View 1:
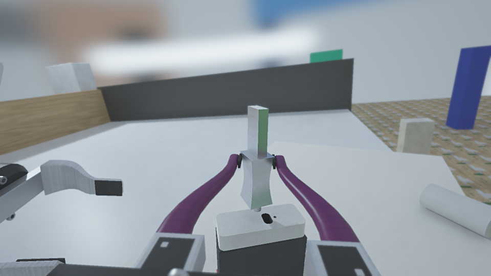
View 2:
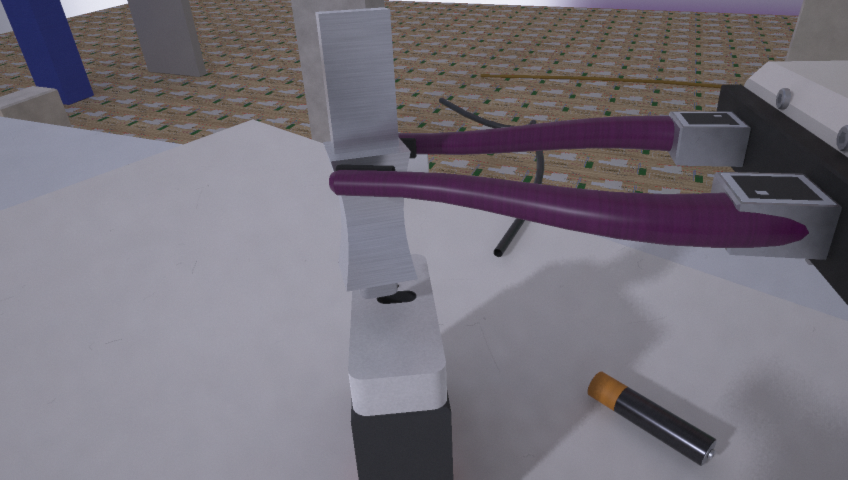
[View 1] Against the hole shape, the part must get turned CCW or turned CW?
CW
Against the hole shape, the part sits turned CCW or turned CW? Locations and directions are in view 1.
CCW
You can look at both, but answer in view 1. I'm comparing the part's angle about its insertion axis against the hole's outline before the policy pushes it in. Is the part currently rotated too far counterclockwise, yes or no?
Yes.
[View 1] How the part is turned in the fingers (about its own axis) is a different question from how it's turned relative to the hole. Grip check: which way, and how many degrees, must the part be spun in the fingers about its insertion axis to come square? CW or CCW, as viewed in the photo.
CW 27°
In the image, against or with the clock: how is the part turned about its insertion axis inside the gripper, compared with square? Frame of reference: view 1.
against the clock
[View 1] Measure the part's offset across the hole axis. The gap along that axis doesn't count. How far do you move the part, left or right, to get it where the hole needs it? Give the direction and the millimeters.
8.9 mm right
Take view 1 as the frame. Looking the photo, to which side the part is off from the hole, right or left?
Left
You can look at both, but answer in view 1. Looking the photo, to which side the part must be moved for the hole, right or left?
Right
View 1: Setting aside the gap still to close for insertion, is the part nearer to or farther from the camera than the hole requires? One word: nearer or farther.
farther
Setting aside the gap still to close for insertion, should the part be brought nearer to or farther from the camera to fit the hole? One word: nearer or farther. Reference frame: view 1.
nearer
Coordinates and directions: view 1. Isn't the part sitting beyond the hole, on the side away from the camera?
Yes
